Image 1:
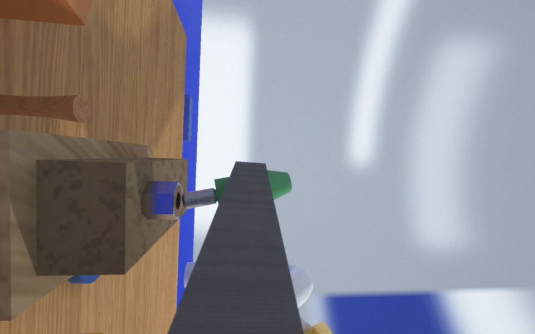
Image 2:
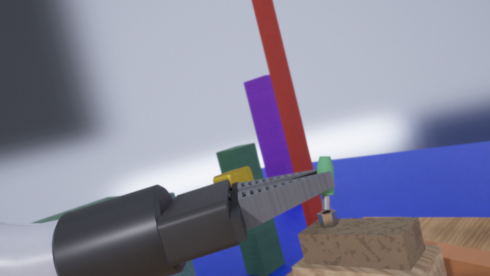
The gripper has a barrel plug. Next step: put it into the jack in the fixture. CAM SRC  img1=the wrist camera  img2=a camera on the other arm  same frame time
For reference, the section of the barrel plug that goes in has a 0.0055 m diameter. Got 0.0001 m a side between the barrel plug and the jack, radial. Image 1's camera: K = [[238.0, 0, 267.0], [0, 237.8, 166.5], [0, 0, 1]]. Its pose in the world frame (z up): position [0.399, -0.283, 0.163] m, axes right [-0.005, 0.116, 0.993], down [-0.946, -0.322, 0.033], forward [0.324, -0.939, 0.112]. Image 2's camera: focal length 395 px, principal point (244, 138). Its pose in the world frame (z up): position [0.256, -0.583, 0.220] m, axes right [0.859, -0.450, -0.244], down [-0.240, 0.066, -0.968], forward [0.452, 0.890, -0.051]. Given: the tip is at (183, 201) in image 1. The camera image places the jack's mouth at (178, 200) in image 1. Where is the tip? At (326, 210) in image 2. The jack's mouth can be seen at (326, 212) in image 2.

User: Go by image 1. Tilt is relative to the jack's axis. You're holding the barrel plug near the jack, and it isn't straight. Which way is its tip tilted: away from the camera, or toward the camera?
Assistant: toward
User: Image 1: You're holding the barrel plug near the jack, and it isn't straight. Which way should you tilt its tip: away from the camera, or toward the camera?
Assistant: away
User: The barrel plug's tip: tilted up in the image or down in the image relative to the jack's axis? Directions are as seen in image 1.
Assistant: Down
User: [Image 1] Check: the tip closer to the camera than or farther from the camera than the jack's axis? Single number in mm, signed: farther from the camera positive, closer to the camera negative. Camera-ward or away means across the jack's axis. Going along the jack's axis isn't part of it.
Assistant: 0.5
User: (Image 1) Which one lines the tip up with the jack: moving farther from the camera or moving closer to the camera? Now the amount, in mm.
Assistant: 0.5 mm closer
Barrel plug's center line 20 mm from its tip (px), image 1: (242, 190)
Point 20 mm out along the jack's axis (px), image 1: (239, 201)
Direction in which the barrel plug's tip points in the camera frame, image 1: [-0.96, 0.16, -0.23]
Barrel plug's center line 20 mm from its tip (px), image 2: (325, 180)
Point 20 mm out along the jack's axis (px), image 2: (319, 184)
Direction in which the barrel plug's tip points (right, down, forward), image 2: [0.03, 1.00, -0.01]
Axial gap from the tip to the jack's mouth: 1.5 mm
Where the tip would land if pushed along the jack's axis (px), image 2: (326, 212)
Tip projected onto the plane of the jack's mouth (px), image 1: (178, 201)
